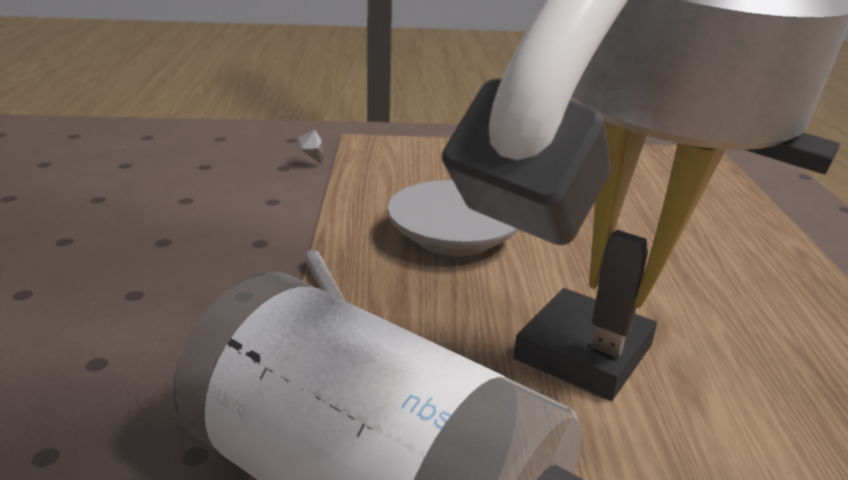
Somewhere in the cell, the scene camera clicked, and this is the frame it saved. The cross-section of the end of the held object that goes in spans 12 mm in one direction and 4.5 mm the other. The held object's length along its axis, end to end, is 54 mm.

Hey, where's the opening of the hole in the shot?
(599, 351)

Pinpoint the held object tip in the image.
(606, 350)

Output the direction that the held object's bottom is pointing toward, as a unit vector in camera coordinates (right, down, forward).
[-0.04, 0.88, 0.48]

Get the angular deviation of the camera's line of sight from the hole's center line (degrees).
54.3°

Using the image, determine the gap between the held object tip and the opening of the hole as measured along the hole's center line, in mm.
1.4 mm

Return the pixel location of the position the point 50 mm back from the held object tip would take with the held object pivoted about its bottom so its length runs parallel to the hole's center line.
(627, 245)

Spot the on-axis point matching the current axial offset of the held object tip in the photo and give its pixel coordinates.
(599, 349)

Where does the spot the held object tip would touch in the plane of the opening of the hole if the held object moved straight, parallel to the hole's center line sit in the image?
(605, 353)

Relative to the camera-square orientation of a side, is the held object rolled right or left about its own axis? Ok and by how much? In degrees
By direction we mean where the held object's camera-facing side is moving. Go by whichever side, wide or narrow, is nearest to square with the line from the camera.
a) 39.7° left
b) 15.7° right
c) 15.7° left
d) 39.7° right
c

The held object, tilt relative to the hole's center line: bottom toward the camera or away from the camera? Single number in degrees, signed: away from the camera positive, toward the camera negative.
0.0

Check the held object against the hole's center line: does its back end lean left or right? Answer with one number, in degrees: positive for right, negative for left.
0.0
